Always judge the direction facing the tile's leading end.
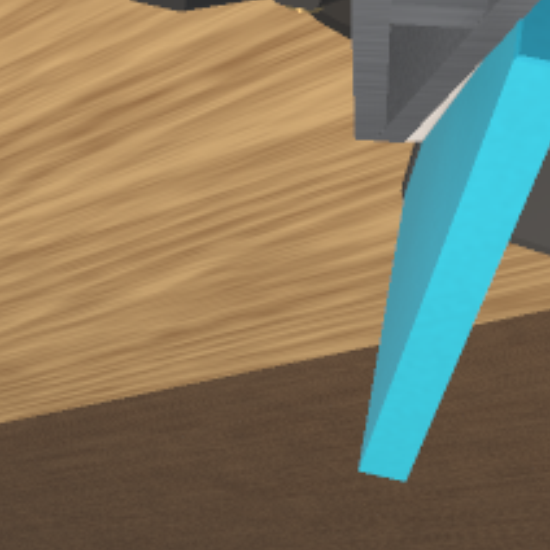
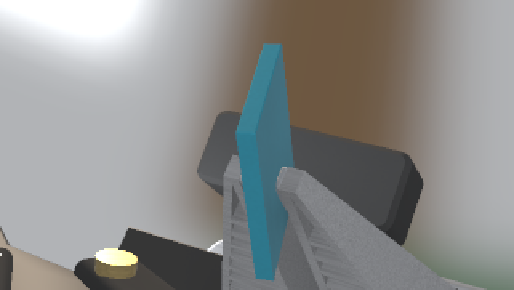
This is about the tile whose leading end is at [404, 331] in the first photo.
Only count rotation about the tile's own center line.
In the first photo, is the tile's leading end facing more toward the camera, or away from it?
Away
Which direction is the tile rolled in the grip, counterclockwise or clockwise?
Counterclockwise
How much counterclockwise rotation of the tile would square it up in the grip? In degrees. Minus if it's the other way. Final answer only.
-15
